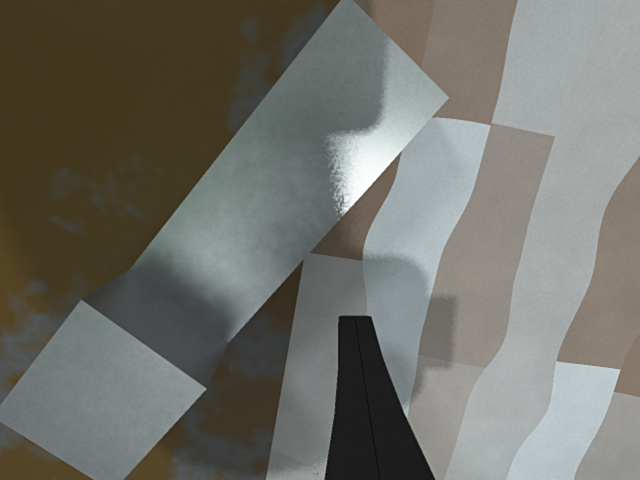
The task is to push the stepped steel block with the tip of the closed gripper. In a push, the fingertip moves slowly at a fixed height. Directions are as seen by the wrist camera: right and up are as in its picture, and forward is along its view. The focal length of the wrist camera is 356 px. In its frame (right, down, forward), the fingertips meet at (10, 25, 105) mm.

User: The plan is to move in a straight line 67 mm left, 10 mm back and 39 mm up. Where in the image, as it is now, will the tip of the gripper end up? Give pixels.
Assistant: (105, 187)

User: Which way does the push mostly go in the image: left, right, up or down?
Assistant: left

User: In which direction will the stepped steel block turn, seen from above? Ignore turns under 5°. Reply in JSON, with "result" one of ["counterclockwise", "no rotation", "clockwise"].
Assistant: {"result": "counterclockwise"}

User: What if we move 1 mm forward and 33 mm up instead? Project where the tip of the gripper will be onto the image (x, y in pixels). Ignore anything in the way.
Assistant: (353, 213)
